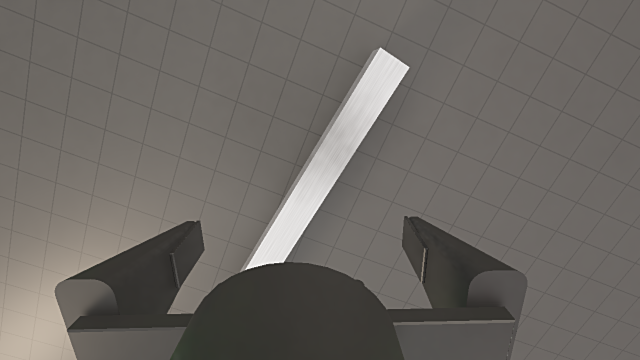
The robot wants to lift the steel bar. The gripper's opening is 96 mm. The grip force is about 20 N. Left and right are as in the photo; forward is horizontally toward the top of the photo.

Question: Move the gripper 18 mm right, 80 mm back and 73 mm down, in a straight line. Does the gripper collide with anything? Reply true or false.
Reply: true

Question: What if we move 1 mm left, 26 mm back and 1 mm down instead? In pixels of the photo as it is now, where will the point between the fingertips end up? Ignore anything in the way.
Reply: [301, 277]

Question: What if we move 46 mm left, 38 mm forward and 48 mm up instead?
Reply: [138, 194]

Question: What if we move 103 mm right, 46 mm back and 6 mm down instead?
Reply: [491, 301]

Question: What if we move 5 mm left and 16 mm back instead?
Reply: [292, 262]
